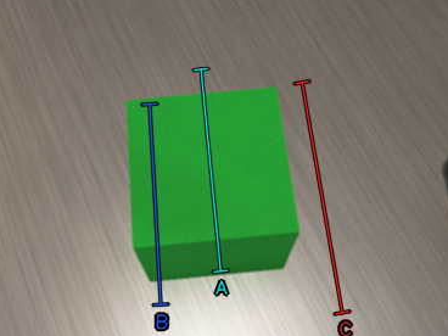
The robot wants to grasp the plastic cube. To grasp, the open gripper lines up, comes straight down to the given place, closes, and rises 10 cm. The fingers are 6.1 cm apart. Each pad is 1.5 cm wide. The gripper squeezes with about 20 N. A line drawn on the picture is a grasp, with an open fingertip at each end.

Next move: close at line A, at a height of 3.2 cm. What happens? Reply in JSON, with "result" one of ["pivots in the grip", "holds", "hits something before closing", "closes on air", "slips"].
{"result": "holds"}
